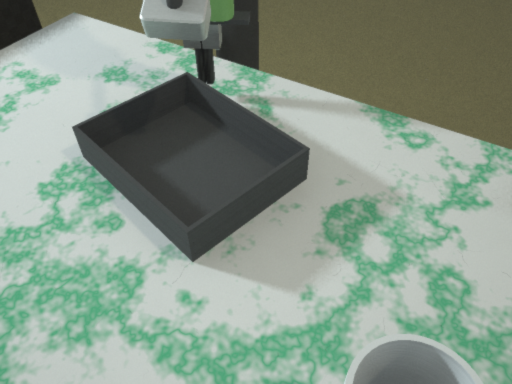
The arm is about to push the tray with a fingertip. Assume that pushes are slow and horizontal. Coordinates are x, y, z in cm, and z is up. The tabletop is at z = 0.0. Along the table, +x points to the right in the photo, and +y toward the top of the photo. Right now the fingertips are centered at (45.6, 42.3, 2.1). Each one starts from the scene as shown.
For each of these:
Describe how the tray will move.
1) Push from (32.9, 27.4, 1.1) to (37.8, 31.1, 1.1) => It slides, and turns clockwise by about 15° (seen from above).
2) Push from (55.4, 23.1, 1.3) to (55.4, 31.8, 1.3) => It slides, and turns counterclockwise by about 25° (seen from above).
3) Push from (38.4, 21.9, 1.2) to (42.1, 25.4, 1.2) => It slides along with almost no turn.
